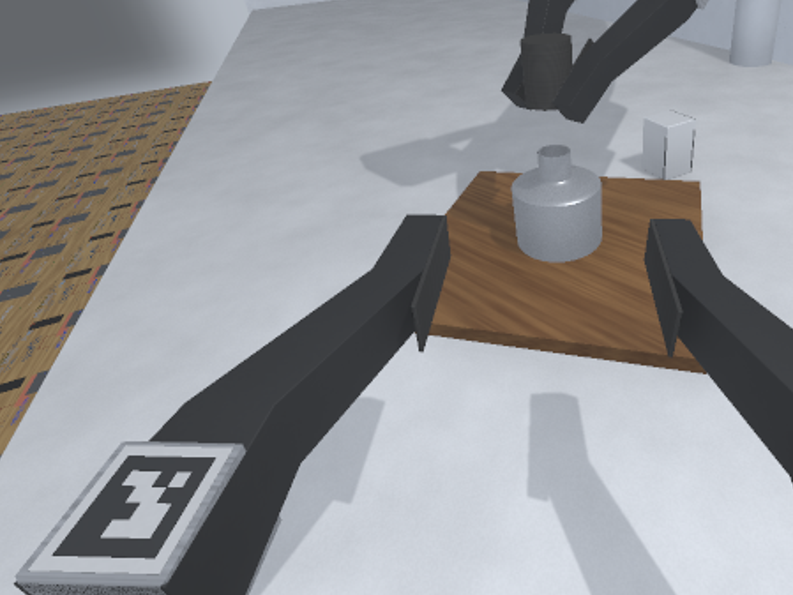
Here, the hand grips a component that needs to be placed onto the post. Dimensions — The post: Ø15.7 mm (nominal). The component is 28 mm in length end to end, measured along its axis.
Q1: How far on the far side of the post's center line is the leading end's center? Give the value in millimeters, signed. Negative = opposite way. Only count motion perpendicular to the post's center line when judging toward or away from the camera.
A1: 0.0
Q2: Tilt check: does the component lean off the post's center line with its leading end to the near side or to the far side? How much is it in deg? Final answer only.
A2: 0 deg
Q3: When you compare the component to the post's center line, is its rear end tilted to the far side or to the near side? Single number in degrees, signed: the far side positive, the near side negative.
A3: 0
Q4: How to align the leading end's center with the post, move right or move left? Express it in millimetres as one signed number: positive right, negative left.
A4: 0.3
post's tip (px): (553, 150)
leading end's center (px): (550, 102)
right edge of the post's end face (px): (570, 149)
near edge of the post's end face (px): (554, 157)
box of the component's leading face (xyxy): [526, 95, 574, 111]
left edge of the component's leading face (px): (525, 104)
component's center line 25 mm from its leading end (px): (546, 45)
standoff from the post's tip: 23.4 mm
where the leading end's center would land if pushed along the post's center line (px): (553, 151)
